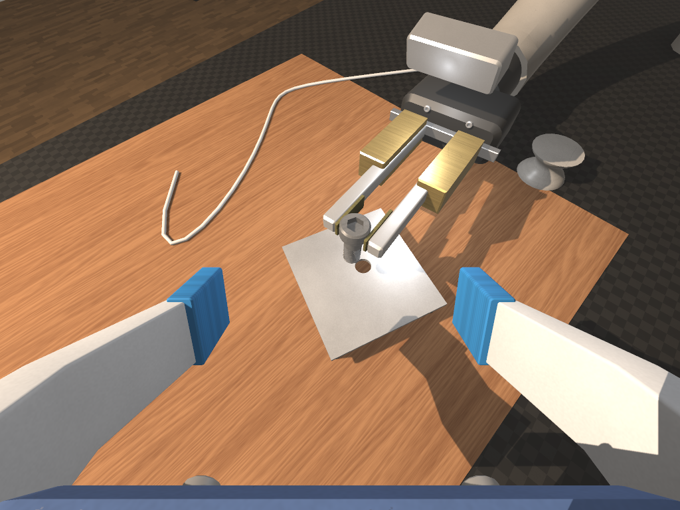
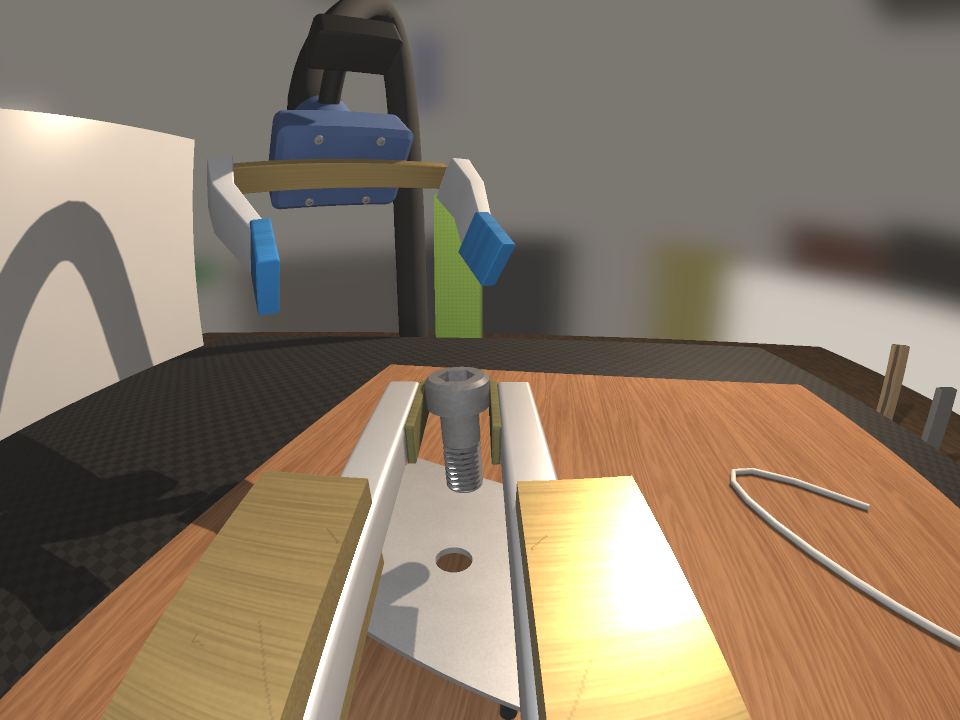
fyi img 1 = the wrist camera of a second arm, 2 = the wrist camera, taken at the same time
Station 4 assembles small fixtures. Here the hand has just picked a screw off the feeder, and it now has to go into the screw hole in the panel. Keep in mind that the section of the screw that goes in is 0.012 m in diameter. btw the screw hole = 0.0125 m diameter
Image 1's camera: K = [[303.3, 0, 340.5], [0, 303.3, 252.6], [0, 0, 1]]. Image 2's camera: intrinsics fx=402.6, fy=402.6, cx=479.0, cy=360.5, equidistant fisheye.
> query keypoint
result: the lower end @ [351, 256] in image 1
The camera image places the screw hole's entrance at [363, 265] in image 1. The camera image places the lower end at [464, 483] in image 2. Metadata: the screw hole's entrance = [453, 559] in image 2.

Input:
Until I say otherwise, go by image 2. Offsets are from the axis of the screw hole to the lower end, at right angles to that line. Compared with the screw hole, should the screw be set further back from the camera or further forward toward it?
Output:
Further forward

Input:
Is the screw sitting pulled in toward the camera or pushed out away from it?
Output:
Pushed out away from the camera, 9.9 mm.

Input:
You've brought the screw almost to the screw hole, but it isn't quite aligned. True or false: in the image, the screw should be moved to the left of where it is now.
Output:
True

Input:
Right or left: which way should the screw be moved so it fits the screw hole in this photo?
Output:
left

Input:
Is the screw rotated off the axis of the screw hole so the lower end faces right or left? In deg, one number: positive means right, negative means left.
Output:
3

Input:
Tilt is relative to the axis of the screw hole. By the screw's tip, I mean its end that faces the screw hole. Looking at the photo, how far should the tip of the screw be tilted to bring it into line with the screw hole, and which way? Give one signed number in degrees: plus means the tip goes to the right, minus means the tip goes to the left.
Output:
-3°

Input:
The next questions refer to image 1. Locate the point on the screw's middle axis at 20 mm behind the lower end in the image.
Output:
[353, 240]

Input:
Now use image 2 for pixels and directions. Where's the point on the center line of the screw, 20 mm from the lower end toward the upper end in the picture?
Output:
[460, 429]

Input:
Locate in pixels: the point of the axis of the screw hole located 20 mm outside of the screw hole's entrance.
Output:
[451, 514]

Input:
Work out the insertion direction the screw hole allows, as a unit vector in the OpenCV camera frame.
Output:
[0.00, 0.96, 0.28]

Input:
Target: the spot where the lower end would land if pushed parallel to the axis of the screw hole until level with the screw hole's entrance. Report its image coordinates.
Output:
[466, 540]

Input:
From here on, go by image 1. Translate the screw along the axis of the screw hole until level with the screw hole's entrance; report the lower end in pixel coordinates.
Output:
[351, 273]
